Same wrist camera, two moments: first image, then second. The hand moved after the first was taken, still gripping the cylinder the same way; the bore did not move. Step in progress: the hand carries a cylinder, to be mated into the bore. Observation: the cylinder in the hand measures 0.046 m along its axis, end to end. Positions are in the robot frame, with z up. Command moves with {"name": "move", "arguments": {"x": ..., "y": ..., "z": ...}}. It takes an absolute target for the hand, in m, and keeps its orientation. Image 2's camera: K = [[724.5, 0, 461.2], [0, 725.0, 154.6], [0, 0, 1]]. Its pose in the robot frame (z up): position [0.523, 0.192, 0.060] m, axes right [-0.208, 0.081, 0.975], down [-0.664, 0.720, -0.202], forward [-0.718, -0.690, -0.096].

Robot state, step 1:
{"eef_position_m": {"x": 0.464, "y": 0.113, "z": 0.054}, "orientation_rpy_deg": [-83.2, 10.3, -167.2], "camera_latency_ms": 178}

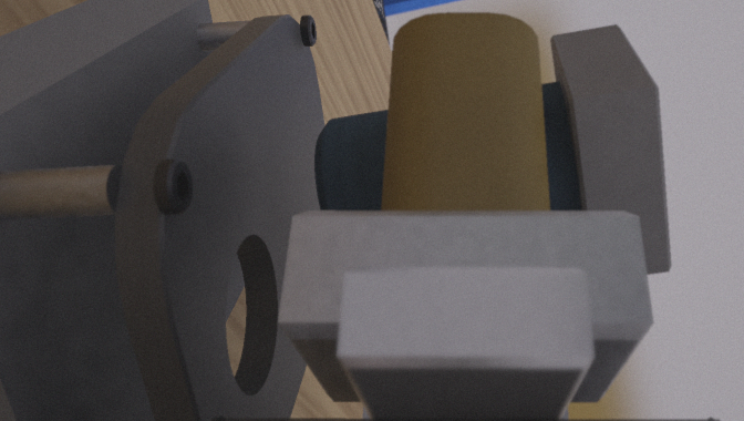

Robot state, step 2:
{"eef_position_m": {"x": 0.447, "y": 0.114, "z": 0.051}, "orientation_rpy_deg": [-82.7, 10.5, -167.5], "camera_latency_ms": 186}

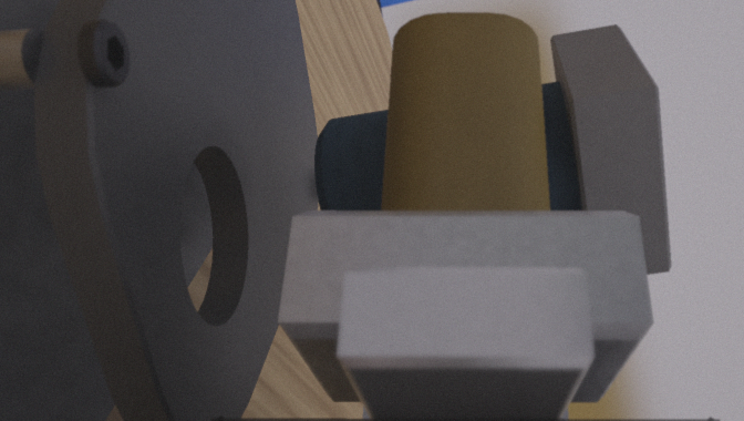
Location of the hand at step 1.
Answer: {"x": 0.464, "y": 0.113, "z": 0.054}
